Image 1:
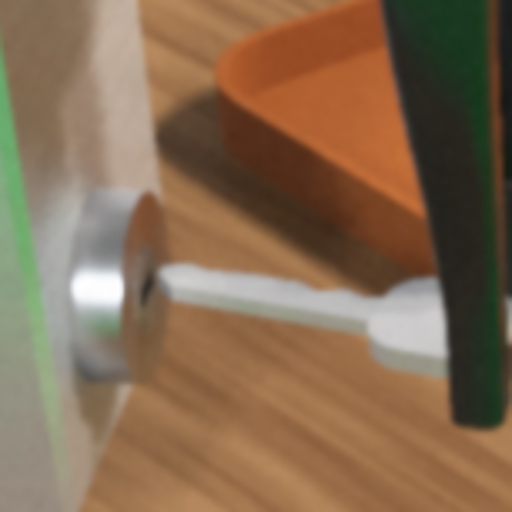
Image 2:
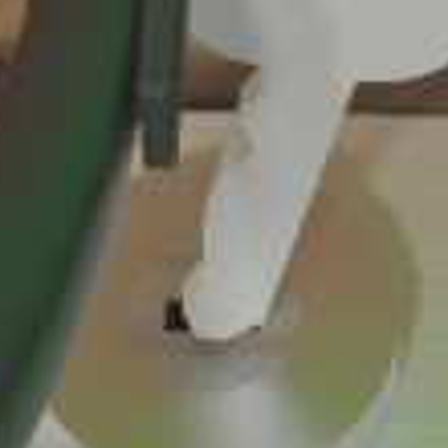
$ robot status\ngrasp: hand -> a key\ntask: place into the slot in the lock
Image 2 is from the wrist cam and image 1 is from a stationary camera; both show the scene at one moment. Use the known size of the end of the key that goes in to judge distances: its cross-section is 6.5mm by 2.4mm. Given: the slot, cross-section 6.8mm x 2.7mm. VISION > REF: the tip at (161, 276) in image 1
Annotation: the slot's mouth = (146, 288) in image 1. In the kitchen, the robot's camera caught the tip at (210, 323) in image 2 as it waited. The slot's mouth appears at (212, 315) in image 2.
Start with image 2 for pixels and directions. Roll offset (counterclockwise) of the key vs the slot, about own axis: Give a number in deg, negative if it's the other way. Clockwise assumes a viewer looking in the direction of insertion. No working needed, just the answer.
0

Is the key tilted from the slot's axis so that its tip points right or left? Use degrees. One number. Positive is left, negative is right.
12

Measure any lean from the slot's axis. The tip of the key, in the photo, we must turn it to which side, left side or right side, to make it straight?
right

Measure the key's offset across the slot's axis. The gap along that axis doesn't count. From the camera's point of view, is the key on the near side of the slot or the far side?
The near side.

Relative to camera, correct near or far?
Far

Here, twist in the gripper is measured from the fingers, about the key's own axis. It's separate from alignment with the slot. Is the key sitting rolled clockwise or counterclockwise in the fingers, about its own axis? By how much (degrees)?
0°

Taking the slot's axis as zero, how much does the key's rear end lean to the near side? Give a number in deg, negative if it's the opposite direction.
1
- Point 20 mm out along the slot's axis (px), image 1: (290, 297)
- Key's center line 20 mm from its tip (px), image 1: (297, 301)
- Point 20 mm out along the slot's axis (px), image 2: (203, 149)
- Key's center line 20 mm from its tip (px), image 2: (268, 161)
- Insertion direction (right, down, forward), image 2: [0.00, 0.71, 0.70]
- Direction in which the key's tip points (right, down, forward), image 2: [-0.22, 0.69, 0.69]
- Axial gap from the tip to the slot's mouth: 2.4 mm
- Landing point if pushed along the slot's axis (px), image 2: (211, 341)
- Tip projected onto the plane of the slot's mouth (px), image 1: (144, 275)

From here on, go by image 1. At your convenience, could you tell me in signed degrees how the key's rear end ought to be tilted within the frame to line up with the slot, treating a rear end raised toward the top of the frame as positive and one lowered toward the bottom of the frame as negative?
+7°

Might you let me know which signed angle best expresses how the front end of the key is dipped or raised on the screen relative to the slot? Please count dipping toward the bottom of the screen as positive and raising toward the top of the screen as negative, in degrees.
-7°

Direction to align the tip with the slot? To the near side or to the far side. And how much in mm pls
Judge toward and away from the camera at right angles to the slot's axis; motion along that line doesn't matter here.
1.2 mm to the far side
